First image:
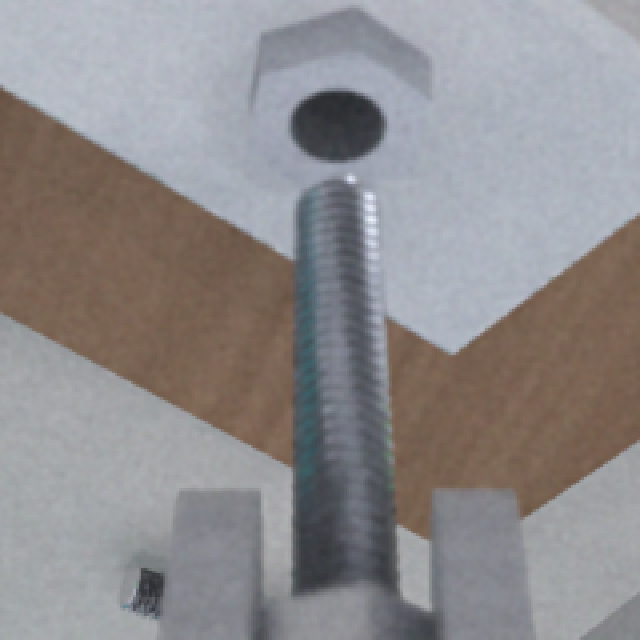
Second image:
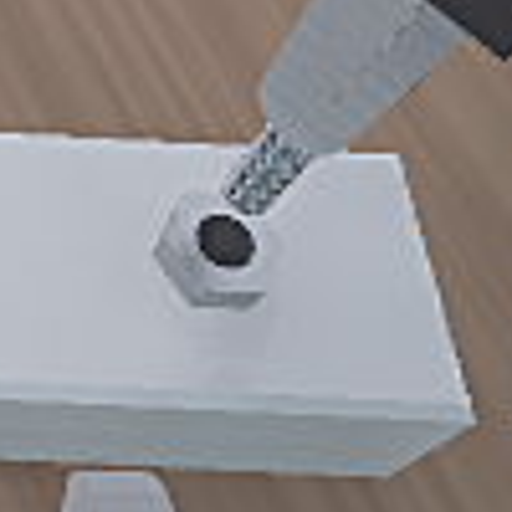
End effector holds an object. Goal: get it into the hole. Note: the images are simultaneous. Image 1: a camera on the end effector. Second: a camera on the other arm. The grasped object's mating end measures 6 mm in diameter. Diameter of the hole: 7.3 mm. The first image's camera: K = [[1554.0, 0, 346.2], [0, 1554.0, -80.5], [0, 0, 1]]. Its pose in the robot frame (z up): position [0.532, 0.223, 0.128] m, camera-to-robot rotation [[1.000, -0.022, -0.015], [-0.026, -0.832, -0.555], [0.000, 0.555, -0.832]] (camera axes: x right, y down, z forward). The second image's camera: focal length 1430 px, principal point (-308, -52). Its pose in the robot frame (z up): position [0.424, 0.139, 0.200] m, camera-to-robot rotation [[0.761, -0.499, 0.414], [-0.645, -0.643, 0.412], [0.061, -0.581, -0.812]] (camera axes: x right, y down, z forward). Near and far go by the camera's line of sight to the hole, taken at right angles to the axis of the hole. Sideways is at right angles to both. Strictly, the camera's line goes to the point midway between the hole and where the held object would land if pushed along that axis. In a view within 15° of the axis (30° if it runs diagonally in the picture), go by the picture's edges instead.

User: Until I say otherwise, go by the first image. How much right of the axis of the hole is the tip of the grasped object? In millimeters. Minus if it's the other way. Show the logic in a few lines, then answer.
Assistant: Tip at (337, 203), hole at (337, 126)
Gap along the axis ≈ 10.1 mm
Pushed straight in, it lands at (337, 107)
Its miss has a component of 0.0 px right
Scale that way ≈ 13.37 px/mm
Offset = 0.0 / 13.37 = 0.0 mm
Answer: 0.0
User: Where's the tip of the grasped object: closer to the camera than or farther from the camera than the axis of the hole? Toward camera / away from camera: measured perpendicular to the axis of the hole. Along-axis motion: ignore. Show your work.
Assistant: The first image: tip at (337, 203), hole at (337, 126)
The second image: tip at (244, 194), hole at (225, 241)
Let g be the gap along the axis, d the offset away from the first image's camera, and s the offset to the right in the first image
s ≈ 0.0 mm
In the first image it looks 5.3 mm out along the axis: 0.66 g + 0.75 d = 5.3
In the second image it looks -1.8 mm across the axis (right is positive): 0.99 d + 0.1 s = -1.8
Solving: g = 10.1 mm, d = -1.8 mm
Answer: Closer
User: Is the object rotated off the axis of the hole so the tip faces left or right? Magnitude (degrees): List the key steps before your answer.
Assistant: Tip at (337, 203)
30 mm back along its center line: (346, 606)
If it were straight, that would be at (334, 603)
The difference has a component of 12.1 px right
At about 18.85 px/mm, that's 12.1 / 18.85 = 0.6 mm
Its tail end leans asin(0.6 / 30) = 1° that way, so its tip points left
Answer: 1 deg left
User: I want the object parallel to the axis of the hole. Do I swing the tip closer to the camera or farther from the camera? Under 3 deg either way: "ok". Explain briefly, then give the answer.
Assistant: Tip at (337, 203)
30 mm back along its center line: (346, 606)
If it were straight, that would be at (334, 603)
The difference has a component of 3.4 px farther from the camera
At about 11.07 px/mm, that's 3.4 / 11.07 = 0.3 mm
Its tail end leans asin(0.3 / 30) = 1° that way, so its tip points closer to the camera
Answer: ok
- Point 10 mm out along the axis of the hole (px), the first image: (336, 221)
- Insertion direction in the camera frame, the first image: [0.00, -0.56, 0.83]
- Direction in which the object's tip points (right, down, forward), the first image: [-0.02, -0.56, 0.83]
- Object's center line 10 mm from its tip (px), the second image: (279, 154)
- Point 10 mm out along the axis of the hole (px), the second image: (256, 206)
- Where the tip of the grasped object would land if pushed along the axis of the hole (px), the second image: (213, 230)
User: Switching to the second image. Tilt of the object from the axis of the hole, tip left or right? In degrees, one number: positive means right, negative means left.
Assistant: -1
